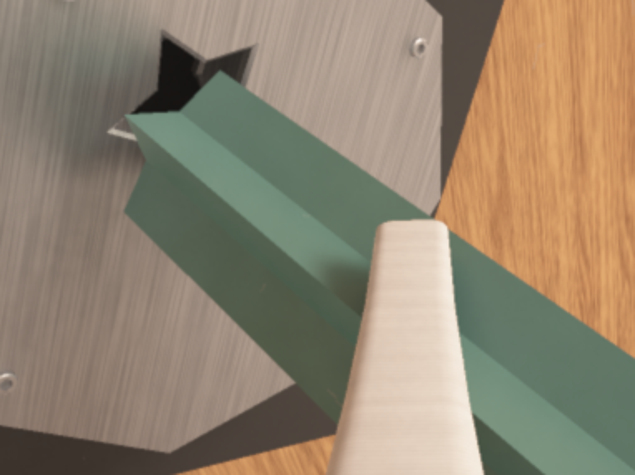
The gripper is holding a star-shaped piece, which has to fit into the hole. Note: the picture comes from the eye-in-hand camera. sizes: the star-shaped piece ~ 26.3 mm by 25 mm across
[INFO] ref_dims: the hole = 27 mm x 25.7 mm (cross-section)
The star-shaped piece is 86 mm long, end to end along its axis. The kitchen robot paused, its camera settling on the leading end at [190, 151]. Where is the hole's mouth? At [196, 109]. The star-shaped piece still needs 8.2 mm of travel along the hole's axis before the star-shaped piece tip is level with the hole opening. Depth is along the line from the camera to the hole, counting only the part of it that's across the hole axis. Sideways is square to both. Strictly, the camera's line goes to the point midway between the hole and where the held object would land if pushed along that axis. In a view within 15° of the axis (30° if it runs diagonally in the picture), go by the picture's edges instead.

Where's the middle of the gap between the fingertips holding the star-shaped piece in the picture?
[419, 323]
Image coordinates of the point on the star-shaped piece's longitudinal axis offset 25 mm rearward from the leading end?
[282, 227]
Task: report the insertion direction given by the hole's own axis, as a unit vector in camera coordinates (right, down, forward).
[-0.64, -0.42, 0.64]
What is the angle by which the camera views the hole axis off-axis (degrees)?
35
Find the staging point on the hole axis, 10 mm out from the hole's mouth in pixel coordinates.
[227, 130]
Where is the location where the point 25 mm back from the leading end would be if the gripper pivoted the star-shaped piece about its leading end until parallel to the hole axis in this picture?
[277, 217]
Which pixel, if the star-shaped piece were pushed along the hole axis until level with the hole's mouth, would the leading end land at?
[166, 133]
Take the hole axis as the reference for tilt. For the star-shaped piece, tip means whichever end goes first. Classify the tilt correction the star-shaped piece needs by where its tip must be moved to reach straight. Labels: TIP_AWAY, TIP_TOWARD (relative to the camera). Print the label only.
TIP_AWAY
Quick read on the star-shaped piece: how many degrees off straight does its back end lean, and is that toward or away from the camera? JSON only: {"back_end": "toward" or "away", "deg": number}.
{"back_end": "away", "deg": 4}
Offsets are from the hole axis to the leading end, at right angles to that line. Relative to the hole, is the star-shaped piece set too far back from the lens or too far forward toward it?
Too far forward toward the lens, 1.9 mm.
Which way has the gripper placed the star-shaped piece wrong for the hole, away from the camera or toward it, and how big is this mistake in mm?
Toward the camera, 1.9 mm.
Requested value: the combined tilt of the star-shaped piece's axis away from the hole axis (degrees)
5
